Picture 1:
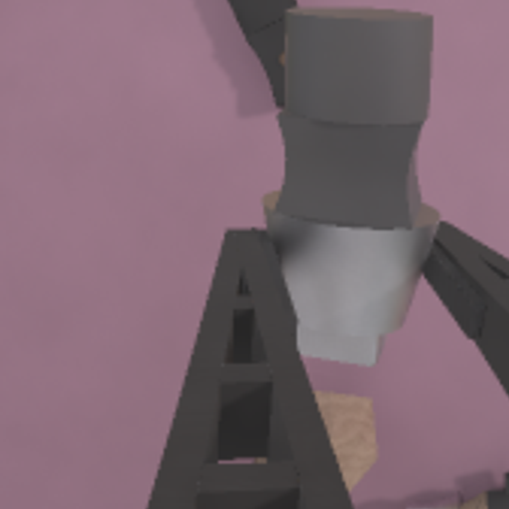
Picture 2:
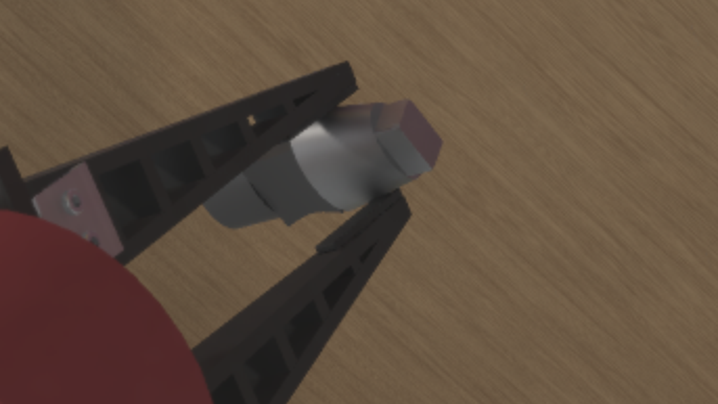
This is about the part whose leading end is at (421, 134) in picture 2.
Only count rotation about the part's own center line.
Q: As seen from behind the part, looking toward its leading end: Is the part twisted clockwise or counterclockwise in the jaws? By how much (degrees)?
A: clockwise, 24.7°
